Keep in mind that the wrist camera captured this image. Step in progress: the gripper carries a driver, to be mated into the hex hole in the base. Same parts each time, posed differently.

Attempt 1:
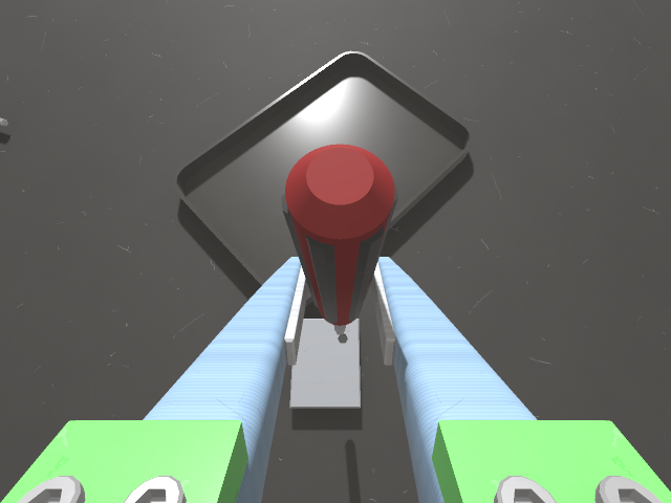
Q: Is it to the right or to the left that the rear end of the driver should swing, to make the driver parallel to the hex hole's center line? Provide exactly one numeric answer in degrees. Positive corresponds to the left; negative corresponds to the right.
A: 0
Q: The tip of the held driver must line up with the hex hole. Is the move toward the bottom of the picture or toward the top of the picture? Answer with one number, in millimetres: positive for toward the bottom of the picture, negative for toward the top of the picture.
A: 1
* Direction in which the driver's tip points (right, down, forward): [0.00, 0.36, 0.93]

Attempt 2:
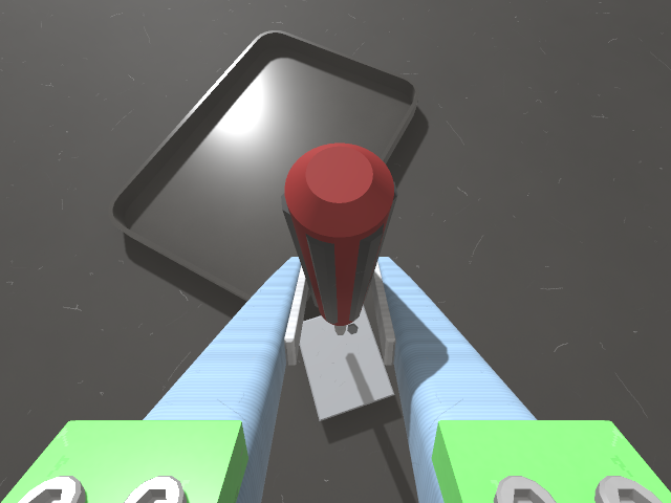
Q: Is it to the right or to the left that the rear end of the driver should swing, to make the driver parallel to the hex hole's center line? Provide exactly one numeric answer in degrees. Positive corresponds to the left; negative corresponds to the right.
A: 0
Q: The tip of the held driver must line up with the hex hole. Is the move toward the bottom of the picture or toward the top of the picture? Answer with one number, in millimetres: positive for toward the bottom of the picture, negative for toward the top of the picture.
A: -2
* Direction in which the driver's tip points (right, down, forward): [0.00, 0.37, 0.93]

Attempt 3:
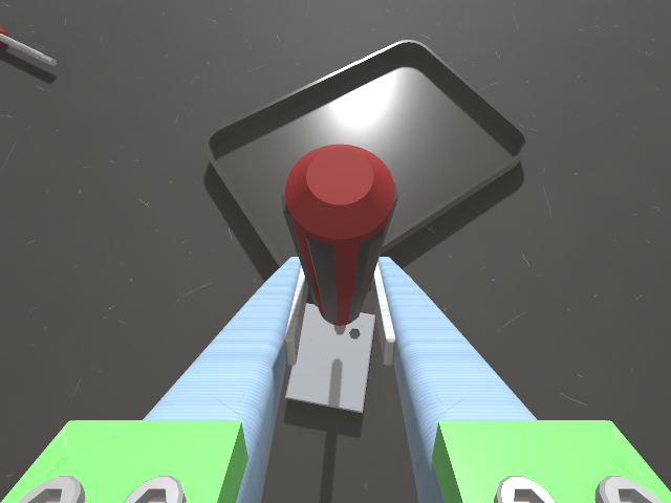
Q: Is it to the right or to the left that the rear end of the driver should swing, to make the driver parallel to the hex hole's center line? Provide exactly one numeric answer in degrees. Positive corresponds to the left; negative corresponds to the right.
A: -1
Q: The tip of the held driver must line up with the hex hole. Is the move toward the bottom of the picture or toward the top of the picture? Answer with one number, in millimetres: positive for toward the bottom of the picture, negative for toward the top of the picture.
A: 0
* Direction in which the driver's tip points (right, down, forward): [0.00, 0.36, 0.93]

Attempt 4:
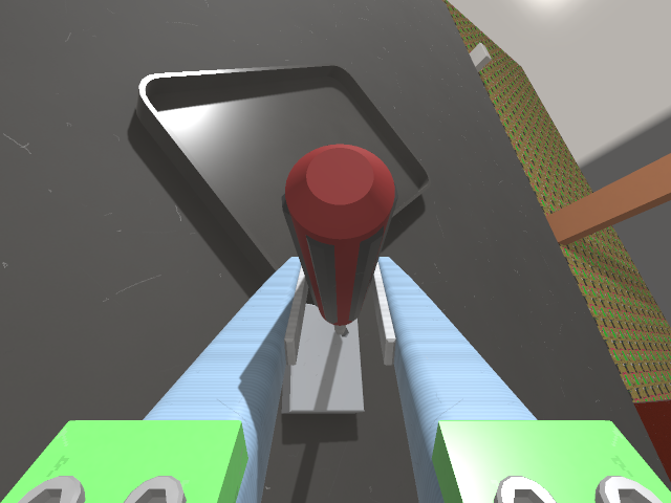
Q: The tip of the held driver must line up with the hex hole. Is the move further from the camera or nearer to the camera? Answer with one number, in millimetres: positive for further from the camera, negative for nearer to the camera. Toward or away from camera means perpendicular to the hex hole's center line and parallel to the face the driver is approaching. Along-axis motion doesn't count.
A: 3
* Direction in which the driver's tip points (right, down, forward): [0.00, 0.36, 0.93]

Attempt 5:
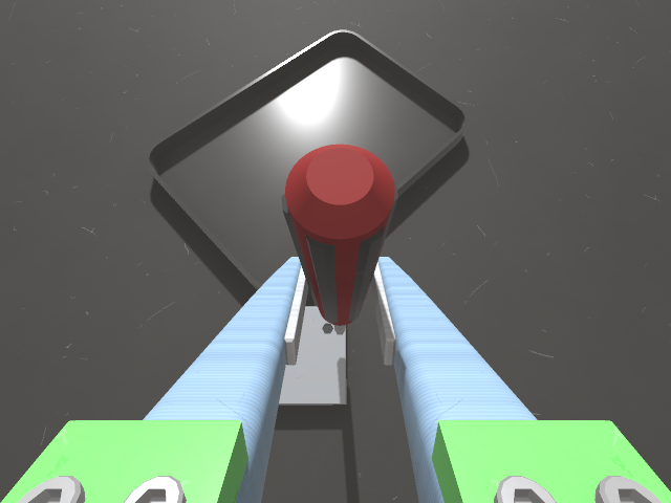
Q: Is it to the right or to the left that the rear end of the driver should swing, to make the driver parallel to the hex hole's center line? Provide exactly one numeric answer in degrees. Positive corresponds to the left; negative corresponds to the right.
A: -2
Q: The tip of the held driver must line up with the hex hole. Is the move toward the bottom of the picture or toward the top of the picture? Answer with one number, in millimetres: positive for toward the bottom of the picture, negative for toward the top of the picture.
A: -2
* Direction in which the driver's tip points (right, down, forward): [0.00, 0.36, 0.93]

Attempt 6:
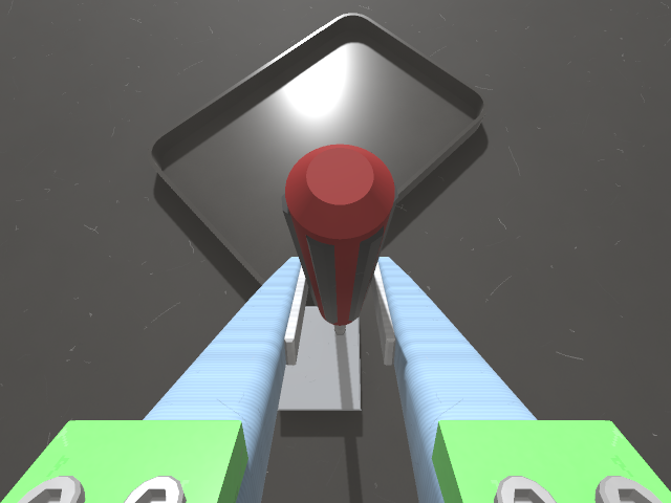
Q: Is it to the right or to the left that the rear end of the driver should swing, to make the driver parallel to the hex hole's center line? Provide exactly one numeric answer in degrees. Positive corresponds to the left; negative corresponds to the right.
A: 0
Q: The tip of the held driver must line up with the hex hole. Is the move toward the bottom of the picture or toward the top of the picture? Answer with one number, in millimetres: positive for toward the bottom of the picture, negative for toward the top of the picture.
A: 0
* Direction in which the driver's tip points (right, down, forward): [0.00, 0.36, 0.93]
